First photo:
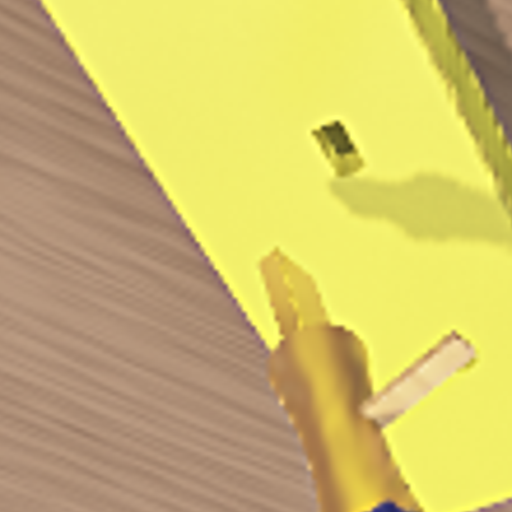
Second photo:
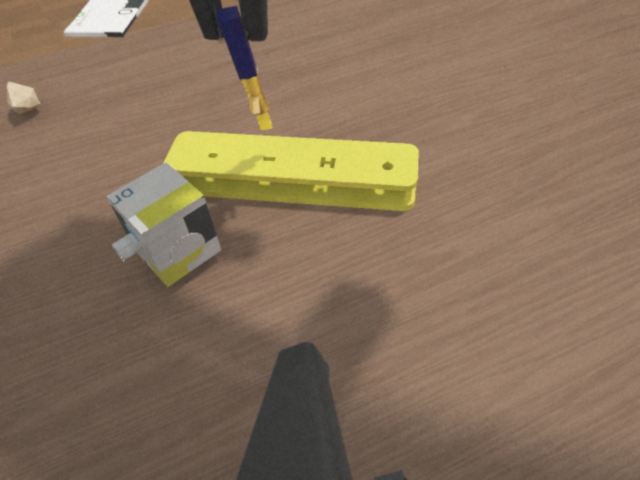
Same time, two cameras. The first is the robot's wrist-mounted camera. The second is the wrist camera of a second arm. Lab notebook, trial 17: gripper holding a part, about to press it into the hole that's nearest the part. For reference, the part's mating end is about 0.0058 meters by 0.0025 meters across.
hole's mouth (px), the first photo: (339, 149)
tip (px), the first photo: (286, 270)
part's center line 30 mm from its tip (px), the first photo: (358, 484)
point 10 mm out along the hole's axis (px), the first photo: (339, 208)
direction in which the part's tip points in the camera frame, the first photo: [-0.21, -0.51, 0.83]
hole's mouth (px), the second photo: (269, 158)
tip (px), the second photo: (266, 127)
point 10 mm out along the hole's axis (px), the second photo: (266, 144)
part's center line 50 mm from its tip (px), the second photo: (240, 50)
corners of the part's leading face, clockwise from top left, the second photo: (261, 126), (272, 124), (272, 128), (261, 130)
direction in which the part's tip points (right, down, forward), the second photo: [0.13, 0.47, 0.87]
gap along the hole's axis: 15.8 mm
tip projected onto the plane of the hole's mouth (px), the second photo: (270, 151)
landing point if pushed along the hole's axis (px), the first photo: (289, 173)

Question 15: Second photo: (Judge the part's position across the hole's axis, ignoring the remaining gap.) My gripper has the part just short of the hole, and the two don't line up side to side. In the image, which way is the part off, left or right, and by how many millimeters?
Right, 1.4 mm

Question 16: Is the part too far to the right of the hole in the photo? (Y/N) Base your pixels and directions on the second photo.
Y

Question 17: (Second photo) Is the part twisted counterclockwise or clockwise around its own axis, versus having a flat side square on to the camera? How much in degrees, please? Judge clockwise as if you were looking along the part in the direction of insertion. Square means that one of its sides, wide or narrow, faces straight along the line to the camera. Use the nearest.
Can't tell exactly from this view: somewhere between 24° clockwise and 8° counterclockwise. A closer look or another angle would help.

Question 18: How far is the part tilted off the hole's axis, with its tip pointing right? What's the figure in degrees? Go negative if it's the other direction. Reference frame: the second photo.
+7

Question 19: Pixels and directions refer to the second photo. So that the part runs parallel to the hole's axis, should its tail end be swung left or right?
right

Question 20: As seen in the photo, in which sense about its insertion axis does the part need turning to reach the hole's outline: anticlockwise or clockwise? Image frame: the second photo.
clockwise

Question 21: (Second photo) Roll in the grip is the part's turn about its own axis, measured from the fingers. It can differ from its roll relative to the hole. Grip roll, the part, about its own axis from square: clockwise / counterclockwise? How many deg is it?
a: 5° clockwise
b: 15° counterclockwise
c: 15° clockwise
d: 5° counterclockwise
b

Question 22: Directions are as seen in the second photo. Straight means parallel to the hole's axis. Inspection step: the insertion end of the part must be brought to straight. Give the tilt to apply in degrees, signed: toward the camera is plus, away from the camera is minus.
11°

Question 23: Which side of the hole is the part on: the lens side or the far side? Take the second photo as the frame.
the far side

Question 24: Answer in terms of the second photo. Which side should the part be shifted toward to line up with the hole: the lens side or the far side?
the lens side

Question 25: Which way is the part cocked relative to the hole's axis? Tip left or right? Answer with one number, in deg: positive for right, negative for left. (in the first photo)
-12

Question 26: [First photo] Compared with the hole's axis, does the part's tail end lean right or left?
right
